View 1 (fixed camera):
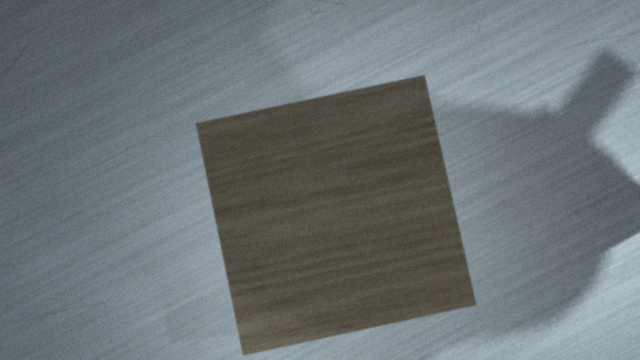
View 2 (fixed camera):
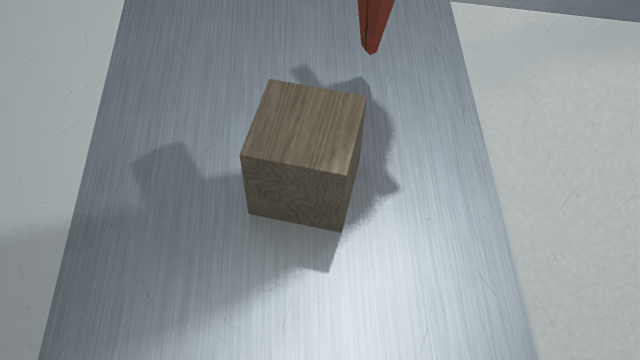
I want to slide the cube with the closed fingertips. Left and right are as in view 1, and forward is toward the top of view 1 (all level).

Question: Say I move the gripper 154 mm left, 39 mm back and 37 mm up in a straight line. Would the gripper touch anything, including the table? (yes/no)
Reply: yes
